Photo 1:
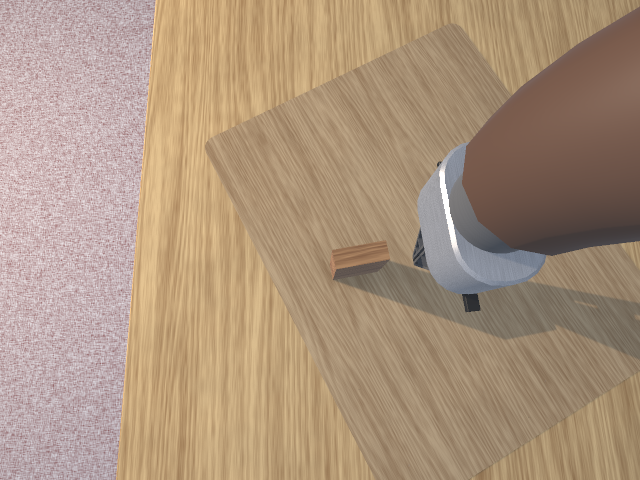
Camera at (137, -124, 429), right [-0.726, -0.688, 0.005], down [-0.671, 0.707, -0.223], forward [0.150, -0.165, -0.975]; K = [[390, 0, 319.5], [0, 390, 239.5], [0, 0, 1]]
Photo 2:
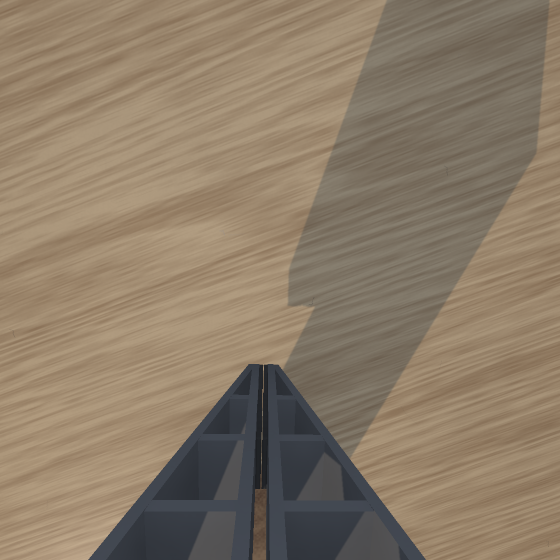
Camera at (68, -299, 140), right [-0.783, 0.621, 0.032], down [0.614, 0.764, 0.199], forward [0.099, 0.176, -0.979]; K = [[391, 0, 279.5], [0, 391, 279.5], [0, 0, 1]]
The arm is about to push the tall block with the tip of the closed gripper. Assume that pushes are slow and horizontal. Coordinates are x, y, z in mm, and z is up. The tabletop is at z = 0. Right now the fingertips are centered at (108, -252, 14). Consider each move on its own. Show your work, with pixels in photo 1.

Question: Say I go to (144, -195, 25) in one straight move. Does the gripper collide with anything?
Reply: Path of the gripper's tip: (419, 259) to (360, 273)
Height above the table: 14 mm to 25 mm
After 33 mm, a finger hits the tall block at (389, 256).
Answer: Yes

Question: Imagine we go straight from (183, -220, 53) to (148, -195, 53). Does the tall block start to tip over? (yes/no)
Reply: Center of mass: (357, 261)
Path: (351, 225) to (360, 267)
The push is 53 mm up, and the edge of the base is 9 mm past the center of mass.
Tipping takes table friction over about 0.2, and most tables have more.
Answer: yes

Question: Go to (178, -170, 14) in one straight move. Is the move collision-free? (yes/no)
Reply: Path of the gripper's tip: (419, 259) to (320, 270)
Height above the table: 14 mm to 14 mm
After 31 mm, a finger hits the tall block at (391, 256).
Answer: no

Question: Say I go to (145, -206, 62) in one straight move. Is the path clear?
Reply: Path of the gripper's tip: (419, 259) to (371, 259)
Height above the table: 14 mm to 62 mm
After 43 mm, a finger hits the tall block at (390, 259).
Answer: No
